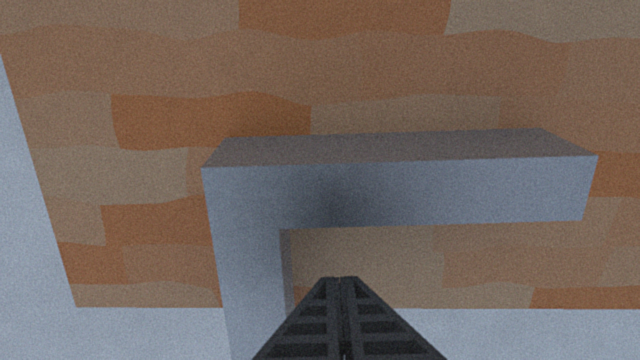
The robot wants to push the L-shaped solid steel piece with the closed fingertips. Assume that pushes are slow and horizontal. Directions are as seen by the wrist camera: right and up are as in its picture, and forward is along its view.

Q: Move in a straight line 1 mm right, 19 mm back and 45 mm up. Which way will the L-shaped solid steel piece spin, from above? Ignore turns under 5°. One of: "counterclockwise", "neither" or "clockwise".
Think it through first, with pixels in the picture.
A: The push goes from [339, 287] to [346, 122].
In the picture, it goes mostly up.
The center of mass is at [338, 217]. Projected to the push's height, it's at [340, 231].
The push's line passes through the center of mass.
Pushing up, through the center of mass, slides it with almost no turn.
Answer: neither
